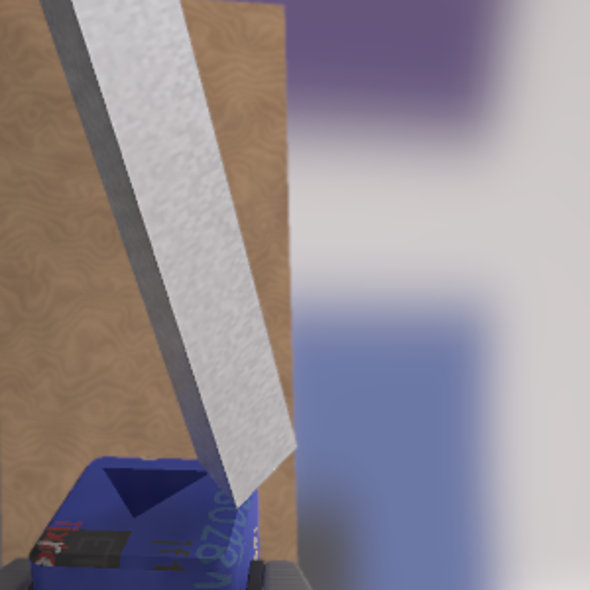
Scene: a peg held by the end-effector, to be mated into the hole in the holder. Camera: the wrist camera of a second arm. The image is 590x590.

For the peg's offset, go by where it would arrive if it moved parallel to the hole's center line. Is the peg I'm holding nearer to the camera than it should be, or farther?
It's nearer than it should be.
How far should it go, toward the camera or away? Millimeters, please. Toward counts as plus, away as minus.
-6.3 mm
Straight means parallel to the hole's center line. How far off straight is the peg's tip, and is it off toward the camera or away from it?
5°, away from the camera
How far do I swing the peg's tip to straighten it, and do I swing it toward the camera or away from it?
5°, toward the camera
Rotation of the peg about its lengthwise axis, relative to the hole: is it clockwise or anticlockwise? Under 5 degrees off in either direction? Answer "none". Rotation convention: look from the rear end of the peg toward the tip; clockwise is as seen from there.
none
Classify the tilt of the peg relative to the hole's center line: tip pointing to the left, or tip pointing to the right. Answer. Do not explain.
right
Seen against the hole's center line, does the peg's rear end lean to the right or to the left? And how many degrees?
left, 13 degrees
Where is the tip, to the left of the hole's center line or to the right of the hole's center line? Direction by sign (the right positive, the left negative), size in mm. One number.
+14.8
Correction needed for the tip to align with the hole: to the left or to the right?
left
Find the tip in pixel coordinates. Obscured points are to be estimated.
(245, 473)
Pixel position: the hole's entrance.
(150, 484)
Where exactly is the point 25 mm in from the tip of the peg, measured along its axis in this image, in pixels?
(199, 326)
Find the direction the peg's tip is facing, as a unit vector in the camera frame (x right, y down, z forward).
[0.21, 0.81, 0.54]
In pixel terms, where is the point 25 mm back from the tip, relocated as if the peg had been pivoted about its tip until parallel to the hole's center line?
(240, 314)
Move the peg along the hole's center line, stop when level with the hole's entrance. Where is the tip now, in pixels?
(245, 497)
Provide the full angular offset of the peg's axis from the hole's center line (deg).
14 degrees
